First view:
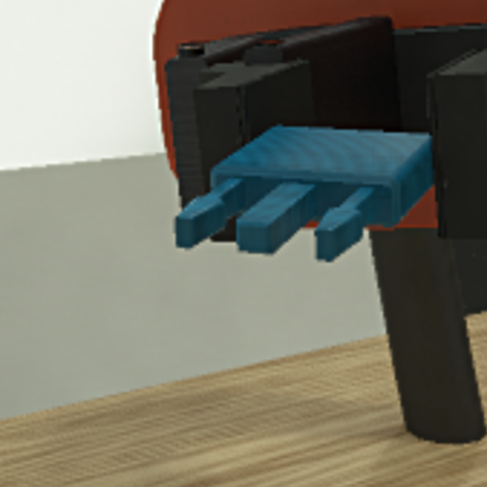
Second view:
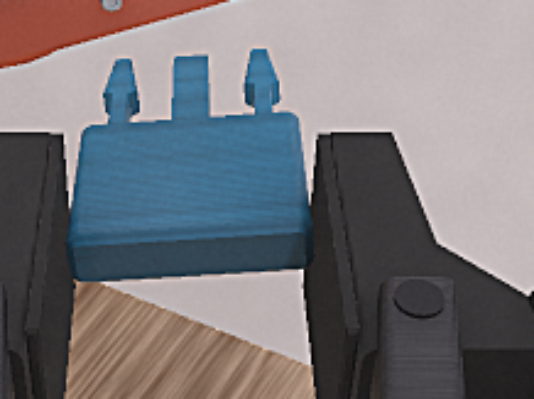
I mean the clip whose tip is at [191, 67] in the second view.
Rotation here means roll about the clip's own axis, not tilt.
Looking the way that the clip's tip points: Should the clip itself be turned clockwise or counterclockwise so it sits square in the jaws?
clockwise
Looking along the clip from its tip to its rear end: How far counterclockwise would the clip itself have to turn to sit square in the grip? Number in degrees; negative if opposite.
5
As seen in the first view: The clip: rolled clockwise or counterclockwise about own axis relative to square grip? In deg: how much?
5° clockwise
